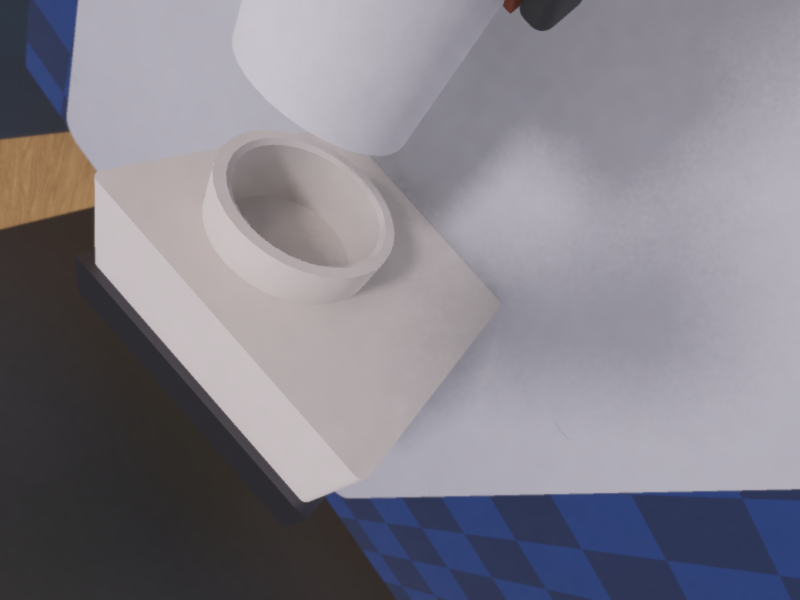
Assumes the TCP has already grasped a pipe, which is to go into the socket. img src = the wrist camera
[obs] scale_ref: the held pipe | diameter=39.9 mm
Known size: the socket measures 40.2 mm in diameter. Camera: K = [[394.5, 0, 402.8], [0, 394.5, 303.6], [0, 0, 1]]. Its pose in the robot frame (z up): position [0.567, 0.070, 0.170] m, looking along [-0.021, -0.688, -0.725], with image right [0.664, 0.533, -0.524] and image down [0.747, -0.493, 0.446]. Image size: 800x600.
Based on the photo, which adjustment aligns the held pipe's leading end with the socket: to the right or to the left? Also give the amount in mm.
8.4 mm right

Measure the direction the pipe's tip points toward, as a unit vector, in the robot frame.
[0.00, -1.00, 0.02]

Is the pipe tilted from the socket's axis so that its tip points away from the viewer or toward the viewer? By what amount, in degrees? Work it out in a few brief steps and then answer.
Tip at [329, 86]
10 mm back along its center line: [350, 42]
If it were straight, that would be at [349, 42]
The difference has a component of 0.3 px away from the viewer
At about 1.98 px/mm, that's 0.3 / 1.98 = 0.2 mm
Its rear end leans asin(0.2 / 10) = 1° that way, so its tip points toward the viewer
Answer: 1° toward

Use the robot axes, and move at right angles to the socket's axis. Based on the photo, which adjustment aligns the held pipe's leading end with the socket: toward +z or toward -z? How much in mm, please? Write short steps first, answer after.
Move to the right ≈ 8.4 mm, along [0.87, 0.00, -0.50]
Move away from the viewer ≈ -5.5 mm, along [-0.50, 0.00, -0.87]
z: 8.4 × -0.5 + -5.5 × -0.87 = 0.6 mm
Answer: 0.6 mm +z

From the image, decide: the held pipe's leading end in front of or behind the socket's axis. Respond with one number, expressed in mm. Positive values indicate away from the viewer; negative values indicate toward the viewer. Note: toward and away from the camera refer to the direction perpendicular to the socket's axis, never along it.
5.5

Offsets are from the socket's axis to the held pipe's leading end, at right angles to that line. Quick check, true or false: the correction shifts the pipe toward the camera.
True

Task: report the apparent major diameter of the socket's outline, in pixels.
164

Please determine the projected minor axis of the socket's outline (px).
101

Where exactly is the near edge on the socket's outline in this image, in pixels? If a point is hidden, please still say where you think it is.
[290, 251]

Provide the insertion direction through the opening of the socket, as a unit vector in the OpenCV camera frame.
[-0.53, 0.49, 0.69]

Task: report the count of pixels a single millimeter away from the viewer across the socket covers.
2.5

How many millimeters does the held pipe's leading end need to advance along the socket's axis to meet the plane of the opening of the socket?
25.0 mm

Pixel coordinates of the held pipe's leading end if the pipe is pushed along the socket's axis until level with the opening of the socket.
[290, 170]

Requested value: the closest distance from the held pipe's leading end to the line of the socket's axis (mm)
10.0
